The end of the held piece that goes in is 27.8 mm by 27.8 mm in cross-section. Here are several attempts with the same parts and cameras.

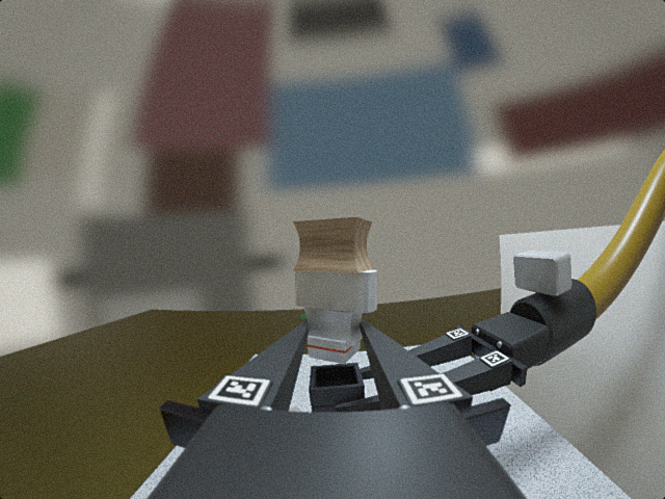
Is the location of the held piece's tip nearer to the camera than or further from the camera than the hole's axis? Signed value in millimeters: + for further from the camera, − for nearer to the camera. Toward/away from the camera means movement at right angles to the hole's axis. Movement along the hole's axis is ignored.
3

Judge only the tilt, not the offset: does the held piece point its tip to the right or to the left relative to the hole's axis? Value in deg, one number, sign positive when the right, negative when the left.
-4

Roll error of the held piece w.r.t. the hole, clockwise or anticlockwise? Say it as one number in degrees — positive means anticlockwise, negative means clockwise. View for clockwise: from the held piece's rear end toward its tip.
-28

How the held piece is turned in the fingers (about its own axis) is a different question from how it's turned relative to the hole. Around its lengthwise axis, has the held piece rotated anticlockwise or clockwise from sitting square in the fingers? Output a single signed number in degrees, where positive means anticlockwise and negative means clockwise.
-25

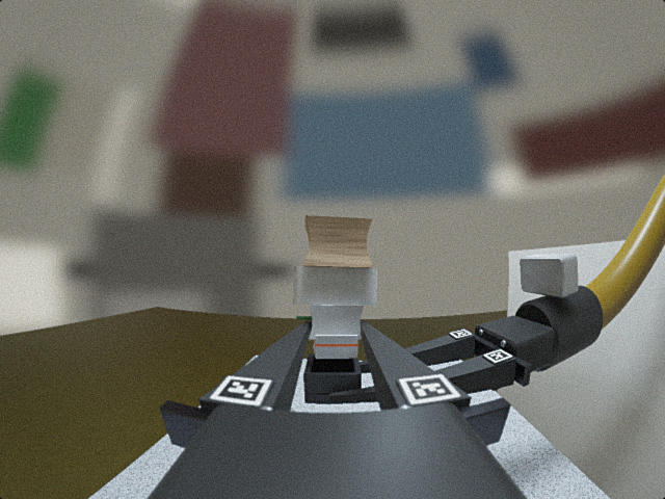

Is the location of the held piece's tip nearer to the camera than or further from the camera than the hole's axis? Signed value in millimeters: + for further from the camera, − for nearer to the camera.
2

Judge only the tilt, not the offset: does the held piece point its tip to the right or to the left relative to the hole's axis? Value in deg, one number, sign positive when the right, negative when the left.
-2

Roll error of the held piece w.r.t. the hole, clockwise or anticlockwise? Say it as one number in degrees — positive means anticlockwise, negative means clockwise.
7

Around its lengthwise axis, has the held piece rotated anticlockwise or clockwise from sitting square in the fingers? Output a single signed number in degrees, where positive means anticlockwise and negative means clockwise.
7
